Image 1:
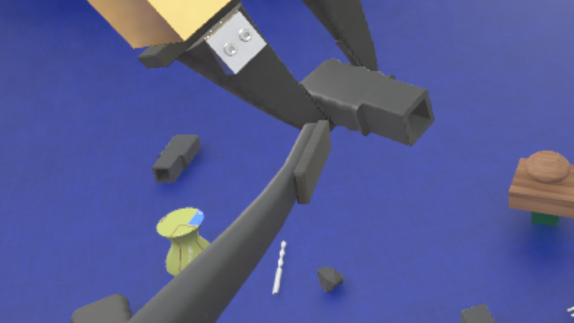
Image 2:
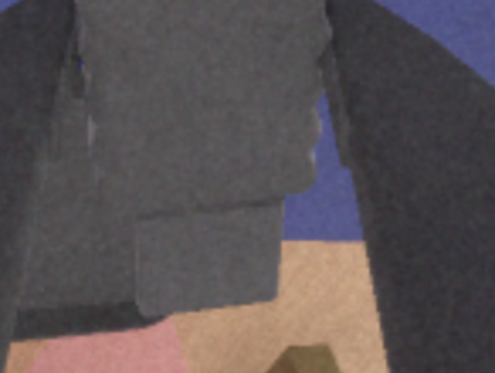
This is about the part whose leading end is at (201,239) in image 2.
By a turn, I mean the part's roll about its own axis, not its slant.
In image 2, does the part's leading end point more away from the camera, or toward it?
Away

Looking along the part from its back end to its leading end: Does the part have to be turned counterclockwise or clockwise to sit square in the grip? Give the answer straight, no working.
Clockwise

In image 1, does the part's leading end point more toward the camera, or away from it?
Toward
